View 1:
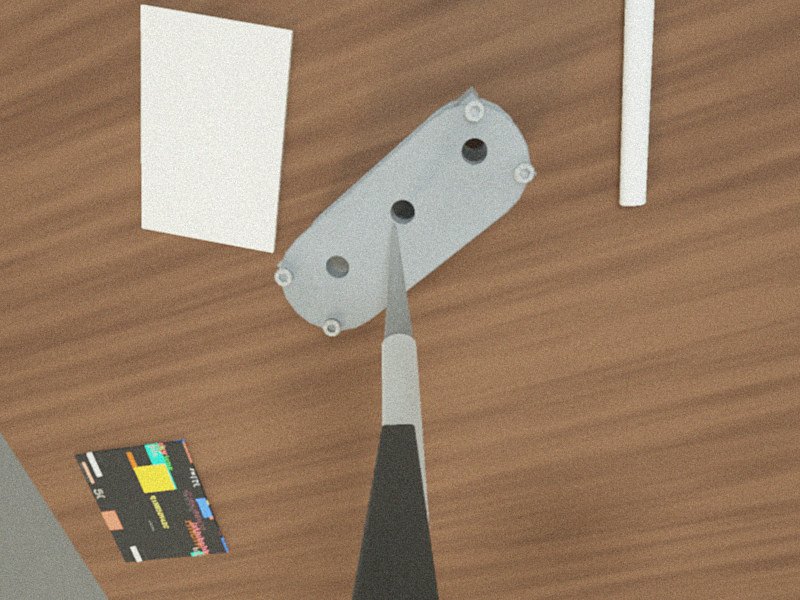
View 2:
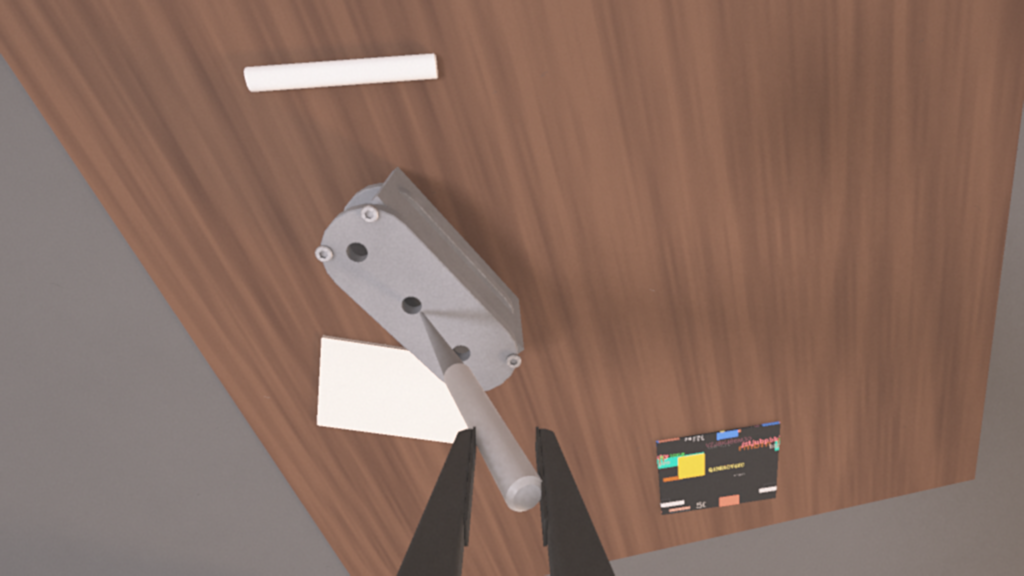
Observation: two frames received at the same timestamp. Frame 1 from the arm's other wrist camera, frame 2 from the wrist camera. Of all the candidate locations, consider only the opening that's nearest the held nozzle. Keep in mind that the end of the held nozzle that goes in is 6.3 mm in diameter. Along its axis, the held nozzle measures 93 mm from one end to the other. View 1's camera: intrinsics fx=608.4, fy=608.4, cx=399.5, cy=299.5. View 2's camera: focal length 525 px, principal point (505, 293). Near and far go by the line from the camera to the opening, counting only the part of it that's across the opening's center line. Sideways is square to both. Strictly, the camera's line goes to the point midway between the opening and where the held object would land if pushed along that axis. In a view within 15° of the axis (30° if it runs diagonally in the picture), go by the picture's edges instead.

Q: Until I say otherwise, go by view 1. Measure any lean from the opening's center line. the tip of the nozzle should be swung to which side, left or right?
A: right
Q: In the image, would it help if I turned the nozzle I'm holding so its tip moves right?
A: Yes
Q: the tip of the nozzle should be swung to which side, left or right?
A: right
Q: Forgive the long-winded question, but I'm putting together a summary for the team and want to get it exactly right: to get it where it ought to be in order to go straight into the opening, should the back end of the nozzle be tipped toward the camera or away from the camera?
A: Toward
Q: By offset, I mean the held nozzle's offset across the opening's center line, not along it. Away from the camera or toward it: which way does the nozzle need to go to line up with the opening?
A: toward
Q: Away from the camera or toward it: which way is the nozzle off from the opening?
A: away
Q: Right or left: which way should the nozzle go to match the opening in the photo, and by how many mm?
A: Right, 1 mm
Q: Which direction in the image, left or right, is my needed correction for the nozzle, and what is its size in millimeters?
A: Right, 1 mm
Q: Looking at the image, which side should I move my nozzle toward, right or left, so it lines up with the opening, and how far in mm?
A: Right, 1 mm
